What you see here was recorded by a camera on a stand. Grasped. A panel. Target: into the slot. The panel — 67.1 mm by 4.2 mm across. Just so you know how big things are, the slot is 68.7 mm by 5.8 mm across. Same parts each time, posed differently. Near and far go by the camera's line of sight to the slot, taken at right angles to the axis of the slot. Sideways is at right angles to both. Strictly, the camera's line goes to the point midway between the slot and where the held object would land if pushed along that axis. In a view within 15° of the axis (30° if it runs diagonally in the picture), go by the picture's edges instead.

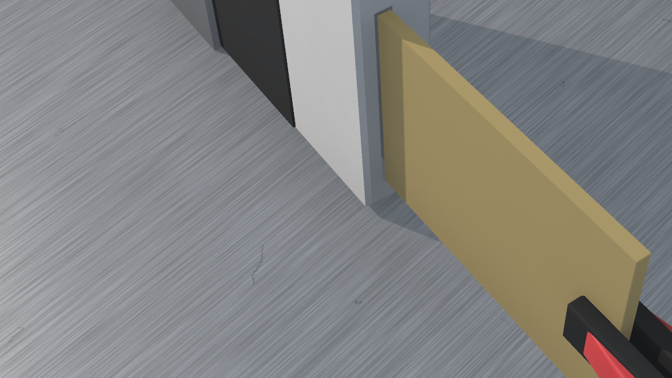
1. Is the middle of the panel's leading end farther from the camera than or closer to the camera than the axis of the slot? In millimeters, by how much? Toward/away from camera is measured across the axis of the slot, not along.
0.0 mm

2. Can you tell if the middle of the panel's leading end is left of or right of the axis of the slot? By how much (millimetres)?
0.0 mm
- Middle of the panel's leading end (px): [387, 101]
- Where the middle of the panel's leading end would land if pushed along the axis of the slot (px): [387, 100]

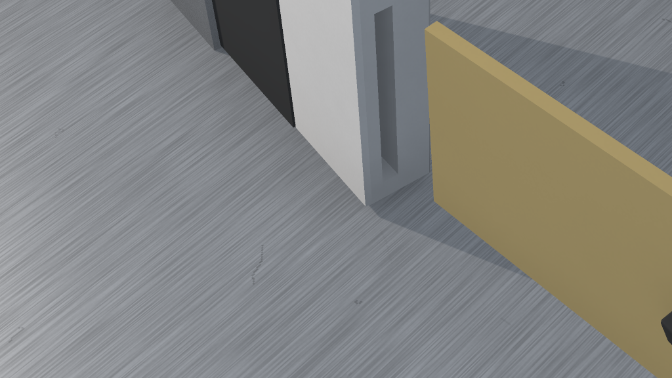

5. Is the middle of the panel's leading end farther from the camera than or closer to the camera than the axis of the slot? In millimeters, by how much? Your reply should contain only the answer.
Closer, 7.0 mm

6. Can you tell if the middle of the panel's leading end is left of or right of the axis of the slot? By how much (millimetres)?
Right, 6.0 mm
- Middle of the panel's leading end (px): [434, 117]
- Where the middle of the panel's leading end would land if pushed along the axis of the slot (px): [391, 75]

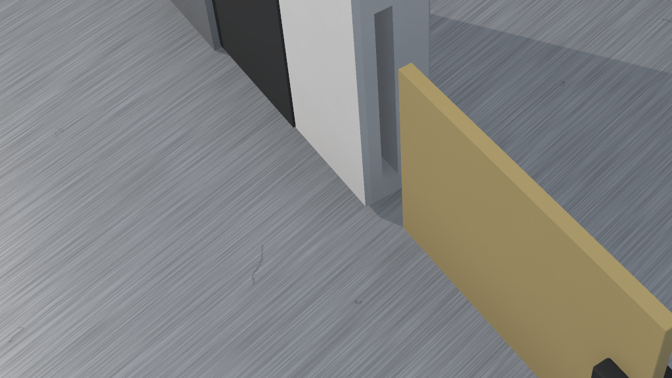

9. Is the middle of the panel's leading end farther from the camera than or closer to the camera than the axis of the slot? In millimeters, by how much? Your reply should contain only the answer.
Farther, 4.7 mm

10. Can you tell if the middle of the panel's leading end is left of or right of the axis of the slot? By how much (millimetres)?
Left, 6.0 mm
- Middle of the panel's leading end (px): [406, 151]
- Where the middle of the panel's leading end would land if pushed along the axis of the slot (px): [378, 122]

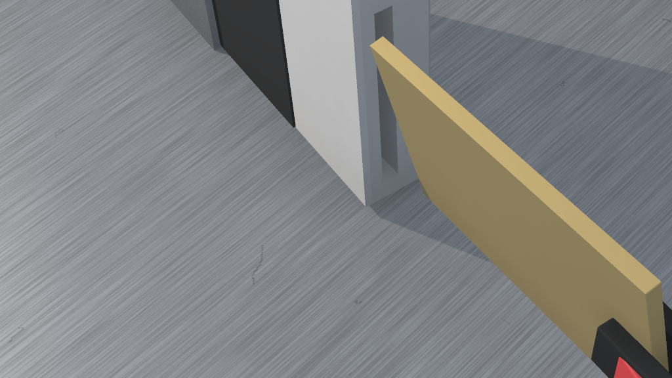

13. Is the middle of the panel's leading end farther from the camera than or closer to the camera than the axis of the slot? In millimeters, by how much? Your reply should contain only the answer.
Closer, 5.7 mm

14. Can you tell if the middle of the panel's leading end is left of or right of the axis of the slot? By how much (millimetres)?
Left, 0.5 mm
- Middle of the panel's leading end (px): [404, 121]
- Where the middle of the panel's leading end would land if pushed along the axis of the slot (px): [377, 93]
